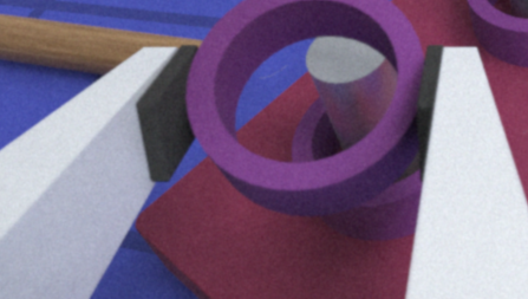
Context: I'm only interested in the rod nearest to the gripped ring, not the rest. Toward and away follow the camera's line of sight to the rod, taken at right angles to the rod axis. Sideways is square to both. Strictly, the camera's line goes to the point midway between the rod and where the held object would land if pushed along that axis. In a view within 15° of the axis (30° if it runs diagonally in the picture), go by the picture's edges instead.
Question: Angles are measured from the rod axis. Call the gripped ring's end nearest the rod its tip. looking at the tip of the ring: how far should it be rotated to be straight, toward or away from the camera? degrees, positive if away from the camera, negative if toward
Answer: -17°

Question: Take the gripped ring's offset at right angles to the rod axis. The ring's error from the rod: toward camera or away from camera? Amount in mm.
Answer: Toward camera, 14 mm.

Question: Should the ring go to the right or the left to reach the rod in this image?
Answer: The right
